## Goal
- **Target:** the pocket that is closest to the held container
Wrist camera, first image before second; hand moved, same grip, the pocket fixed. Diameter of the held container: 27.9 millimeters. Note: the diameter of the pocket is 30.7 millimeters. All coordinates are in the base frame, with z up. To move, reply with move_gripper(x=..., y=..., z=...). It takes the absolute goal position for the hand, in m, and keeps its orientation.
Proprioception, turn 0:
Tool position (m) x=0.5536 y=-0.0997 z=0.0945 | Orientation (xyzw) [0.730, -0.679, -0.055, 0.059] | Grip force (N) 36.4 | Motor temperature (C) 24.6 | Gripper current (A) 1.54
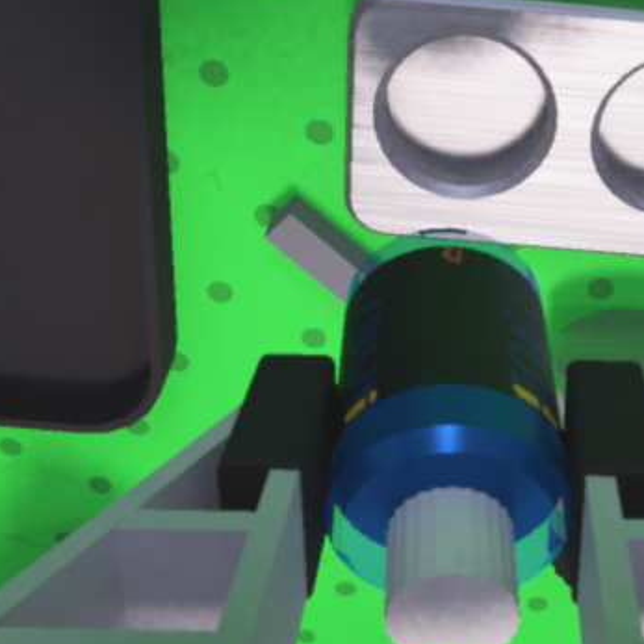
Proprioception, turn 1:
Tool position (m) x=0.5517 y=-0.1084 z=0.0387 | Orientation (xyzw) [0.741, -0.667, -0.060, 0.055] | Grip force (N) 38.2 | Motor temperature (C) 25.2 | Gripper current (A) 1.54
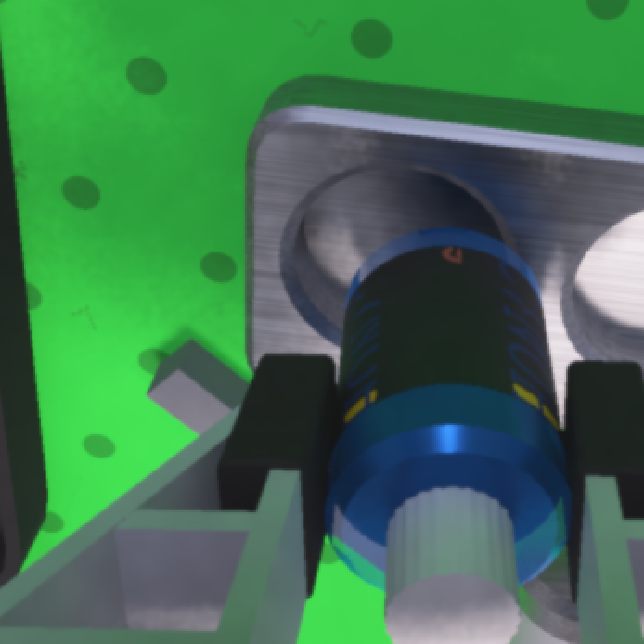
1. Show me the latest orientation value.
[0.741, -0.667, -0.060, 0.055]
